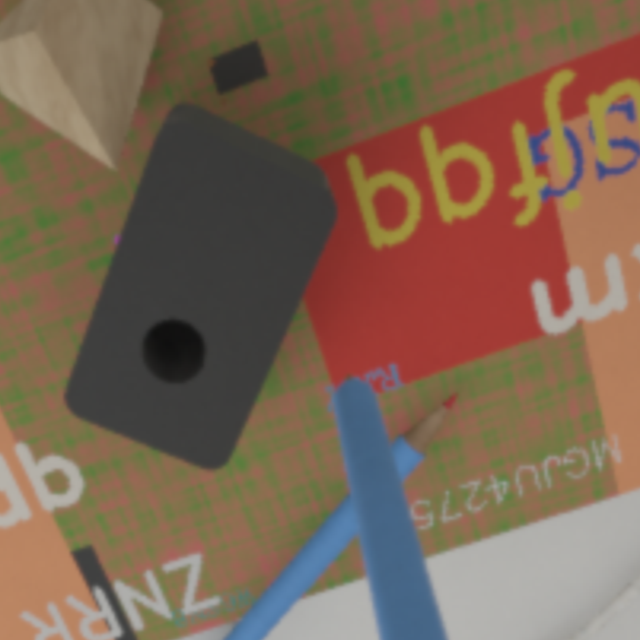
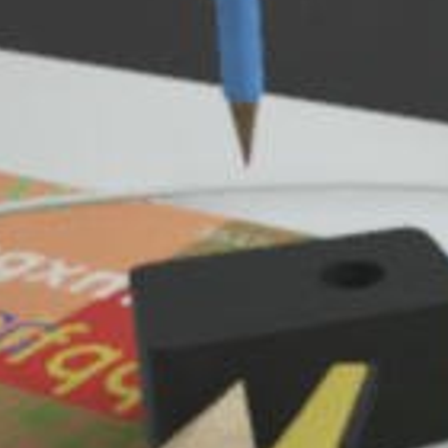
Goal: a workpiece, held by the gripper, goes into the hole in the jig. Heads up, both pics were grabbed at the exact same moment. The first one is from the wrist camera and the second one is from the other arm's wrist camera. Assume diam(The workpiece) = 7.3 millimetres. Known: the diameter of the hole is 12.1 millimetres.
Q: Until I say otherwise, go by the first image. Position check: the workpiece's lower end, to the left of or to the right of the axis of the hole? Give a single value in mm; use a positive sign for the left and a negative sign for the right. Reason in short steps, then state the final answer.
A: Leading end at [348, 375], hole at [174, 351]
Gap along the axis ≈ 11.6 mm
Pushed straight in, it lands at [343, 356]
Its miss has a component of 169.5 px to the right
Scale that way ≈ 5.38 px/mm
Offset = 169.5 / 5.38 = 31.5 mm
Answer: -31.5

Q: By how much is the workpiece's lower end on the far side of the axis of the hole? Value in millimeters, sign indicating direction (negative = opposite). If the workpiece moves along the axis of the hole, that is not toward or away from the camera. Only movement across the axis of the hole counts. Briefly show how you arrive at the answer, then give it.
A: The first image: leading end at [348, 375], hole at [174, 351]
The second image: leading end at [247, 167], hole at [352, 274]
Let g be the gap along the axis, d the offset away from the first image's camera, and s the offset to the right in the first image
s ≈ 31.5 mm
In the first image it looks -2.4 mm out along the axis: 0.27 g + 0.93 d - 0.24 s = -2.4
In the second image it looks 21.1 mm out along the axis: 0.9 g + 0.28 d + 0.32 s = 21.1
Solving: g = 11.6 mm, d = 2.2 mm
Answer: 2.2

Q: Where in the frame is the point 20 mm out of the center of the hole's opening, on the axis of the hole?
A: [168, 384]

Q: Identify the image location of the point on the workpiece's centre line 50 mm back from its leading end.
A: [373, 478]

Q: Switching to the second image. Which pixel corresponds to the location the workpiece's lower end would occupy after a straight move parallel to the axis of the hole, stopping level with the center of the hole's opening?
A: [250, 223]

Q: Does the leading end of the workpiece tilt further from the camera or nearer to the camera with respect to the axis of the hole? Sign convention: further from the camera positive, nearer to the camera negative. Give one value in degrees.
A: 0
